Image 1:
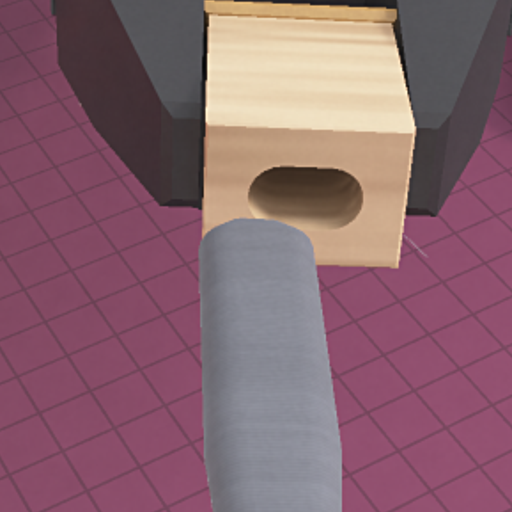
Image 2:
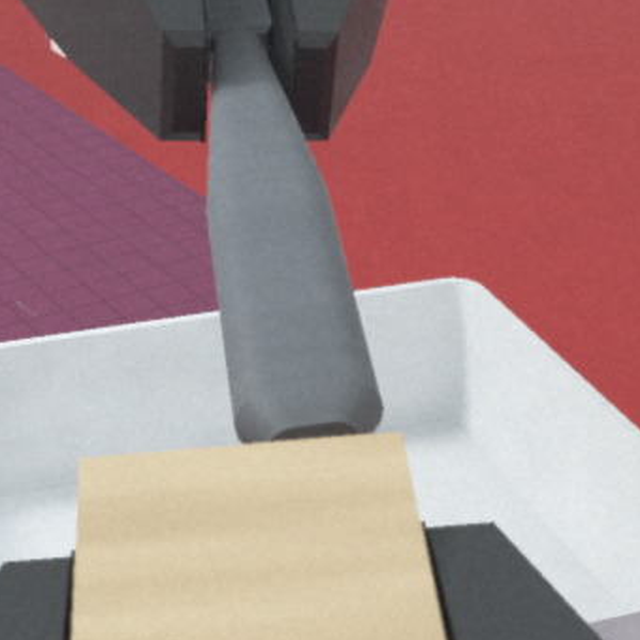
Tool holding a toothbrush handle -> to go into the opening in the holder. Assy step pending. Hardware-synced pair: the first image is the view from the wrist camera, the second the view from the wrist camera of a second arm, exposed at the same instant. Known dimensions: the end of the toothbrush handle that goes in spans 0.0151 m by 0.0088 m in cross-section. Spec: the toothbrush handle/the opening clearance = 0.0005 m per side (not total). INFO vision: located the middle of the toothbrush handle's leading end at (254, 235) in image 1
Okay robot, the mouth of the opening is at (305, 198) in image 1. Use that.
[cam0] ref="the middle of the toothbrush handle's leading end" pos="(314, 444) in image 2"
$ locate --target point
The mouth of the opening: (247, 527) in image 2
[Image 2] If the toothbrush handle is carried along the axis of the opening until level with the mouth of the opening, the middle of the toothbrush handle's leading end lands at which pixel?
(324, 521)

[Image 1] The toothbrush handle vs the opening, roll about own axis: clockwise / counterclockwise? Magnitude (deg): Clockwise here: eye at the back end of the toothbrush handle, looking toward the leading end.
Clockwise, 2 degrees

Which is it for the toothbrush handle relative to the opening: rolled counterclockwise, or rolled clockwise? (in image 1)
Clockwise

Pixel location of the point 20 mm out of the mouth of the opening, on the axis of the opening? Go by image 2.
(235, 383)

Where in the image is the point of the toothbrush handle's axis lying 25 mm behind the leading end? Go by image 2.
(285, 294)

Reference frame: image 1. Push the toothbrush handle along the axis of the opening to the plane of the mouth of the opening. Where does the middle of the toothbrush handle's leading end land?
(253, 197)

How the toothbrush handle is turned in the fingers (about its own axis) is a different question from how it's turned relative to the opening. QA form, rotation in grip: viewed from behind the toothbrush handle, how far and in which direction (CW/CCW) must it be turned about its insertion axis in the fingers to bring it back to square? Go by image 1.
9° CCW

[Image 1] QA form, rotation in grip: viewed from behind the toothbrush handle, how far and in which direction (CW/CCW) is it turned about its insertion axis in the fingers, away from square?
9° CW

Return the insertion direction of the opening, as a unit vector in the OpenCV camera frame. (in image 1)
[-0.03, -0.60, 0.80]

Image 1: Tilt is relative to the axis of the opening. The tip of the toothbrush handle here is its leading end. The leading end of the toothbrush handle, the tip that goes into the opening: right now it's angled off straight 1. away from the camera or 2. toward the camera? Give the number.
2

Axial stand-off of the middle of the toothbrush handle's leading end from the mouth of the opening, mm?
10 mm

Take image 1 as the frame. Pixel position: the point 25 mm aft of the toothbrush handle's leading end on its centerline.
(264, 352)

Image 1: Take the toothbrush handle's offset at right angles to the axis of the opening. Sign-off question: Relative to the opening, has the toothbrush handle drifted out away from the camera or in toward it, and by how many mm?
In toward the camera, 1 mm

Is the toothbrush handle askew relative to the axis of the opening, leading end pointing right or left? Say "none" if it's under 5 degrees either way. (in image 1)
none

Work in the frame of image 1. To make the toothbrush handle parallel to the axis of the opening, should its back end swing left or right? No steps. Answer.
Left

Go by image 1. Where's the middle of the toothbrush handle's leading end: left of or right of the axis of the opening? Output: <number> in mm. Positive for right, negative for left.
-7

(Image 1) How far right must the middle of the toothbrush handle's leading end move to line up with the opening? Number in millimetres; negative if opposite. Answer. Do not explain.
7

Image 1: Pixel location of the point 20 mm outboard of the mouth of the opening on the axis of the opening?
(312, 277)
